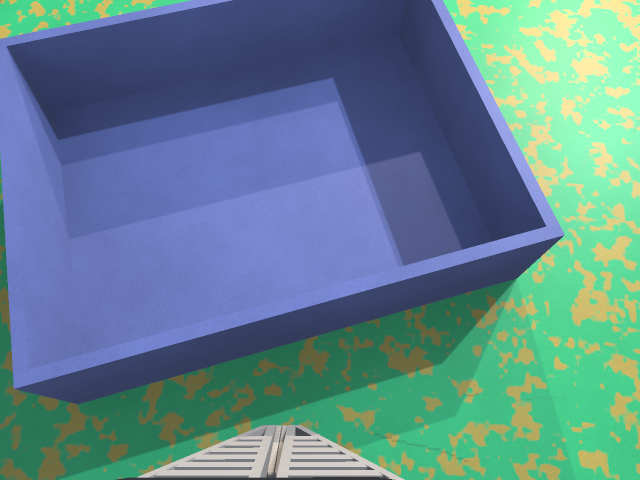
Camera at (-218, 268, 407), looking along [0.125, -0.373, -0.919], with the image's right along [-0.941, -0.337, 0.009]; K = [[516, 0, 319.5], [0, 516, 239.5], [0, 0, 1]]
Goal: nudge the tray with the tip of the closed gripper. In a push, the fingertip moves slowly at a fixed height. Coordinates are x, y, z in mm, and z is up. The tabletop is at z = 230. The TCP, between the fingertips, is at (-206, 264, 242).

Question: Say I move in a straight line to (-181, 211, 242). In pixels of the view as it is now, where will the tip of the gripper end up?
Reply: (270, 250)

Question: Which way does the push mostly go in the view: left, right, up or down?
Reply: up

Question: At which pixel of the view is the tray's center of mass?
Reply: (263, 171)

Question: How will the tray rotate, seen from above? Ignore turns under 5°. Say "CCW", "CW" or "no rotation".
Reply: no rotation
